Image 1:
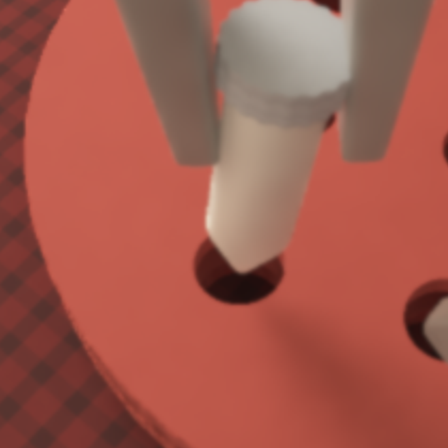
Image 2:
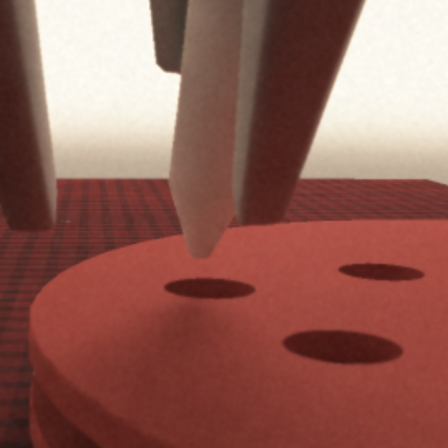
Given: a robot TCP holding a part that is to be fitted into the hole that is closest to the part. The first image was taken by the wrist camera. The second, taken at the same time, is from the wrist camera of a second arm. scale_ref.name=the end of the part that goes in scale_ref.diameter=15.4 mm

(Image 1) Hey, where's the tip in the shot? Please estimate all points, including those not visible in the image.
(242, 263)
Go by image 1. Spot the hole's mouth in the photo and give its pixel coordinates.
(239, 264)
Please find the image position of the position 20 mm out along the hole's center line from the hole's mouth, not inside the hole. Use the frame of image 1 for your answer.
(236, 208)
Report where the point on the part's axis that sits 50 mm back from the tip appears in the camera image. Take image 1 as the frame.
(280, 83)
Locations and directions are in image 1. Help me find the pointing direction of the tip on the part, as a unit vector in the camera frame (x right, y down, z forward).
[-0.13, 0.57, 0.81]
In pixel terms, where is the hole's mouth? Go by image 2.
(209, 288)
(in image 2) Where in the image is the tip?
(199, 256)
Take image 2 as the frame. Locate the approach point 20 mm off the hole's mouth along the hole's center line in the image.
(212, 189)
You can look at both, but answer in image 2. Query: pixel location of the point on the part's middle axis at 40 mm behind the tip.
(225, 47)
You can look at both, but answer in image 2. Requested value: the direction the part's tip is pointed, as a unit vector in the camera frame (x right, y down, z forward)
[-0.09, 0.95, 0.29]
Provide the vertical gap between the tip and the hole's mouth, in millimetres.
7 mm
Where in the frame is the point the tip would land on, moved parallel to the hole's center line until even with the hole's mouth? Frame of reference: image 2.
(198, 291)
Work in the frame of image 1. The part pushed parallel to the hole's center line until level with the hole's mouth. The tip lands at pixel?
(242, 281)
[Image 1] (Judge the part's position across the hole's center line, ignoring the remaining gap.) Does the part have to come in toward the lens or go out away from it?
out
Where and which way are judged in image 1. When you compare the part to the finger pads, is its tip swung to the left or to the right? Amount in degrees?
left, 9°
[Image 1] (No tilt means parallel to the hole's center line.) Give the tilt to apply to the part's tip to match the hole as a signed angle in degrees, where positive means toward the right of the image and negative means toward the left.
+7°
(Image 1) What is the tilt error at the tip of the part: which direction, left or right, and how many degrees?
Left, 7°
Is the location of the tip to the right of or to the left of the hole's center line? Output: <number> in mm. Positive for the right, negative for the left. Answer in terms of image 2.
-2
